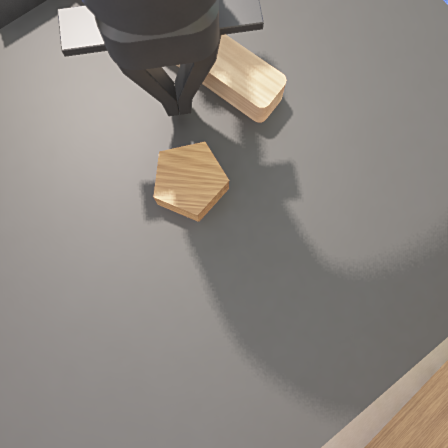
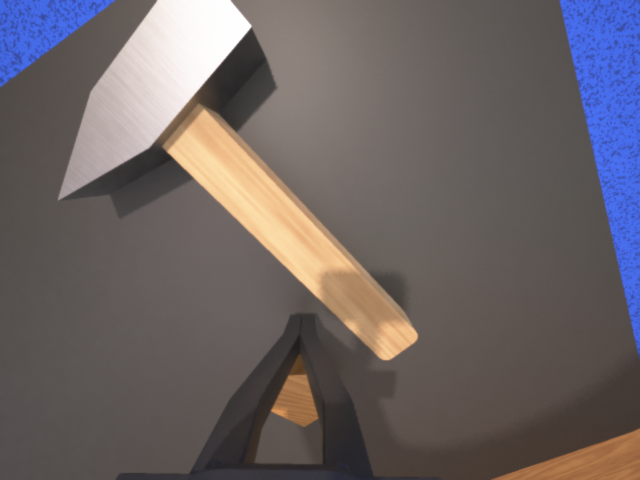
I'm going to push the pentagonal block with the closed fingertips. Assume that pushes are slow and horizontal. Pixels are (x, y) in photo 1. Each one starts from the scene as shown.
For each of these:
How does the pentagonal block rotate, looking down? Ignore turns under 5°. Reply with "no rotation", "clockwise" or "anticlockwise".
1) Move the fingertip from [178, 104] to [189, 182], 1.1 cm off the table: no rotation
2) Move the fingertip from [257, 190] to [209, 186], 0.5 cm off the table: no rotation
